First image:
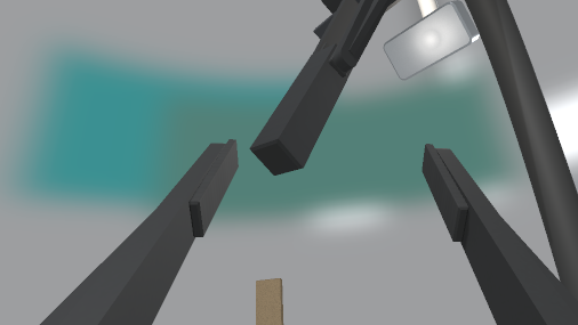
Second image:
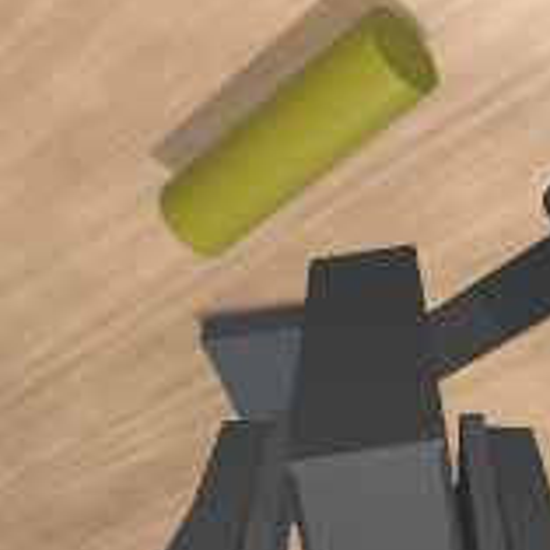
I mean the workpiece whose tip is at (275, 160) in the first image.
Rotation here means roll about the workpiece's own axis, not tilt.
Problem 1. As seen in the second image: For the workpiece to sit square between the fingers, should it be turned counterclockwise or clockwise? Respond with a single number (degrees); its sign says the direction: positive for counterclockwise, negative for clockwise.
-10
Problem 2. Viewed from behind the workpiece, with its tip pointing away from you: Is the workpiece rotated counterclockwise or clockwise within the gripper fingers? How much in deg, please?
10 degrees counterclockwise
